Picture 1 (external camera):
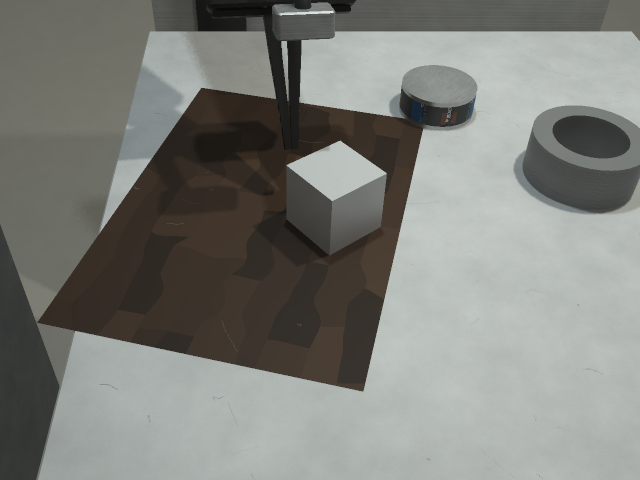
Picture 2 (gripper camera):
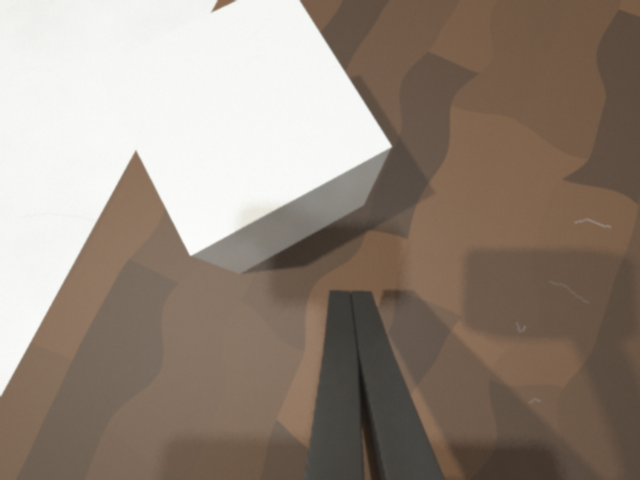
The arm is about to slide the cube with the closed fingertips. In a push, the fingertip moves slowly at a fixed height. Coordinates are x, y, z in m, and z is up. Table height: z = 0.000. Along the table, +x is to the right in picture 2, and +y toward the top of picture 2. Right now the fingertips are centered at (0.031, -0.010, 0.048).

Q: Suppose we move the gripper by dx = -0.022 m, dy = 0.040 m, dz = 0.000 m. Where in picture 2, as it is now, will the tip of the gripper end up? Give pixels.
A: (281, 183)

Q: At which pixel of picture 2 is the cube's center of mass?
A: (258, 151)

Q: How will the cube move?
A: It slides along with almost no turn.

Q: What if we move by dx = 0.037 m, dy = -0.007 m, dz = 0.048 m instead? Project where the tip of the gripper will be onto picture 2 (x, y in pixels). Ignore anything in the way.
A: (587, 352)

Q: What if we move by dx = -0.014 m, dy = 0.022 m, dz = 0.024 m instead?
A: (301, 218)

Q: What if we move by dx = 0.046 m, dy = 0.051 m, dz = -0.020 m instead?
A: (461, 172)
